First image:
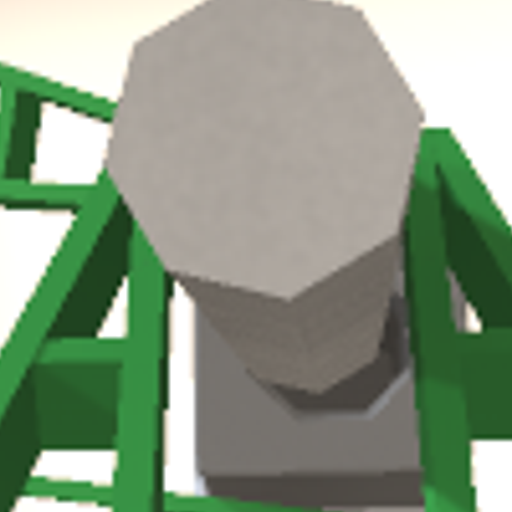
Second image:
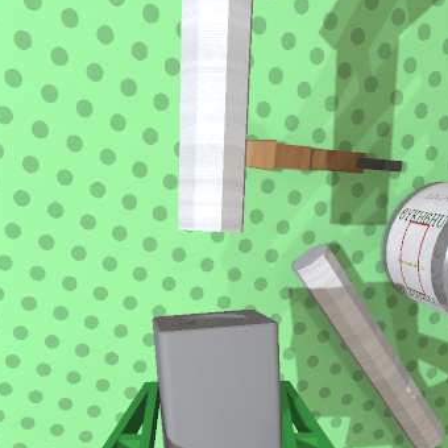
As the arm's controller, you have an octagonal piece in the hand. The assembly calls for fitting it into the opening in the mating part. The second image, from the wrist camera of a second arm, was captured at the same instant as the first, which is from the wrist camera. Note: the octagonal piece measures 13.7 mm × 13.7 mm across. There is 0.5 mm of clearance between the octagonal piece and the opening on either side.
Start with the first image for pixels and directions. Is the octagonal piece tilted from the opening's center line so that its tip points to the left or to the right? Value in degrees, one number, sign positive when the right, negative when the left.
+1
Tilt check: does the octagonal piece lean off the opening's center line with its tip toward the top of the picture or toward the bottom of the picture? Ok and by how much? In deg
5° up
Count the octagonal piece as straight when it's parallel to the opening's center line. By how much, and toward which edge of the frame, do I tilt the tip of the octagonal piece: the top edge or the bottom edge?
5° toward the bottom edge
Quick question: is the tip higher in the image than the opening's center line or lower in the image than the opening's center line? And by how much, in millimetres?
1.0 mm lower
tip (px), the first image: (306, 308)
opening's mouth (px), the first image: (331, 333)
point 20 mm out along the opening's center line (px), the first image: (334, 296)
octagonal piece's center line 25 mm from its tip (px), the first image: (299, 282)
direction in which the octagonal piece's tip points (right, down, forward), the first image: [0.02, 0.16, 0.99]
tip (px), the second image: (211, 230)
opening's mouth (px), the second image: (211, 319)
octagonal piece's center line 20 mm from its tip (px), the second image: (214, 132)
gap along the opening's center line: 19.8 mm
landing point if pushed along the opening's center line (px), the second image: (216, 320)
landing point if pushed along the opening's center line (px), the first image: (305, 343)
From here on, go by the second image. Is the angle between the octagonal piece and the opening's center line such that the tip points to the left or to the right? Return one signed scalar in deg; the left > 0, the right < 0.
+5
